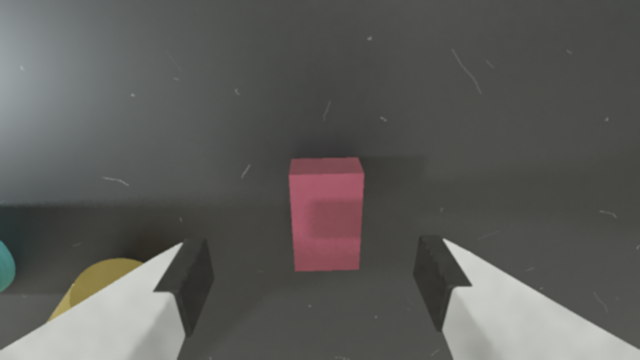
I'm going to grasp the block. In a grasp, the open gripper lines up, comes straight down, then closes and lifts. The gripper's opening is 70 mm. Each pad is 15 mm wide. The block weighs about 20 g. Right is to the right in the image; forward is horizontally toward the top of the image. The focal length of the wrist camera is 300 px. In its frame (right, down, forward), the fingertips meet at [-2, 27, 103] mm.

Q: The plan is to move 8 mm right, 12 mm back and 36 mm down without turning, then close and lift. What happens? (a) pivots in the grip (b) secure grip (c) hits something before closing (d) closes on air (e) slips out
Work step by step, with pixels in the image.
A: Open fingertips: [255, 227] and [404, 225]
Their height above the table: 4 mm
Way in: clear.
The fingers overlap it by 13 mm from their tips.
Width at the pads: 28 mm
Once gripped, the pads press on it head-on.
Weight: about 20 g
Center of mass: [325, 215], 9 mm horizontally from the middle of where it's gripped
The pads can hold that.
Answer: b

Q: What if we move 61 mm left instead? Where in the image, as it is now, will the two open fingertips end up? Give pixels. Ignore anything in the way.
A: [28, 262] and [238, 258]

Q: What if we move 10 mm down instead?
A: [219, 241] and [407, 238]

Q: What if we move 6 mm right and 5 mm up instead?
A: [223, 269] and [437, 266]

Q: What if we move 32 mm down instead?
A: [233, 210] and [392, 208]

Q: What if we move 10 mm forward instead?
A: [206, 235] and [419, 231]

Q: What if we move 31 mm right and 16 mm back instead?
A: [304, 293] and [492, 289]
